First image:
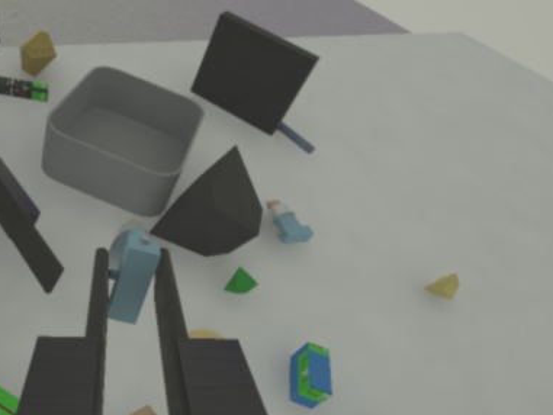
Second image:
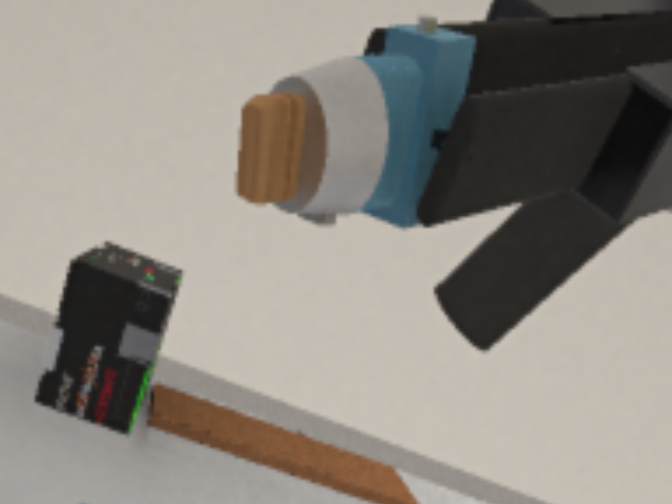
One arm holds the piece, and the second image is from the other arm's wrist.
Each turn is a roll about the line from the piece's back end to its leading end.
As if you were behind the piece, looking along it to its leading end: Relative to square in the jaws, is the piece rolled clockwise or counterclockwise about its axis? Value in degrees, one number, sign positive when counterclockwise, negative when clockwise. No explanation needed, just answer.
-15
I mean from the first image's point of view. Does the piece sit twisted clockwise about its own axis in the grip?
Yes
